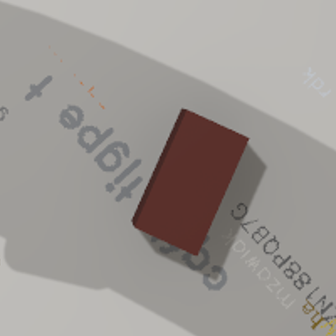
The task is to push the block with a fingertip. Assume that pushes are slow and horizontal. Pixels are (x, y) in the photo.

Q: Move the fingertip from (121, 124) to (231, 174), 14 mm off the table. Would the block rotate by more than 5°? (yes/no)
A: yes

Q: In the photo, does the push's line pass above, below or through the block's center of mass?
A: Above it

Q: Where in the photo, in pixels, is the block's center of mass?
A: (189, 180)

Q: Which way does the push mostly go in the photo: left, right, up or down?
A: right
